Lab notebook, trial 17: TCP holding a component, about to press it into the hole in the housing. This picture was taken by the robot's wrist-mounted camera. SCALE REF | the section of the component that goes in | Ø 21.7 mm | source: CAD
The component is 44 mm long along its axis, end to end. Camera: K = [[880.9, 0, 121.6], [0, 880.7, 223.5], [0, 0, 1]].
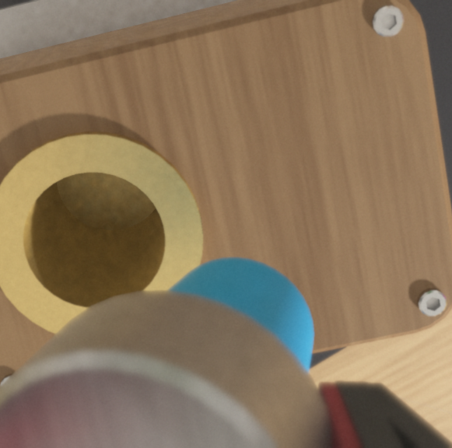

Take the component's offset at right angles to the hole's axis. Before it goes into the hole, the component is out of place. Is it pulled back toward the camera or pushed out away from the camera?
Pushed out
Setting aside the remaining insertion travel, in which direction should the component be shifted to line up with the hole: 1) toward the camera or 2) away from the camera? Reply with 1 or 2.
1
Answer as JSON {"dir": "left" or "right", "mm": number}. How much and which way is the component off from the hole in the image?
{"dir": "right", "mm": 20.5}
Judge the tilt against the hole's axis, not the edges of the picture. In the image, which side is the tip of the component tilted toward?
Right
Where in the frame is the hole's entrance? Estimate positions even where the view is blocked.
(94, 241)
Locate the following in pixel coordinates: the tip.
(238, 328)
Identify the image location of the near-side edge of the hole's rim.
(94, 172)
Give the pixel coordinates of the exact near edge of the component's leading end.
(242, 257)
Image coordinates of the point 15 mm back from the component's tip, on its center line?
(209, 378)
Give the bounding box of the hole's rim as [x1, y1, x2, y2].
[23, 172, 165, 307]
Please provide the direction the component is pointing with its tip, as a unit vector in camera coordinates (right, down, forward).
[0.33, -0.26, 0.91]
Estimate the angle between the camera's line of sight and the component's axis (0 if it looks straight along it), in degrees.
25
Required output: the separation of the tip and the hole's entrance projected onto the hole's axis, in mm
28.2
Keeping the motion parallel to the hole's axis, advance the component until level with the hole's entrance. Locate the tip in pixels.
(224, 257)
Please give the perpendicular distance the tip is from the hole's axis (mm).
20.6
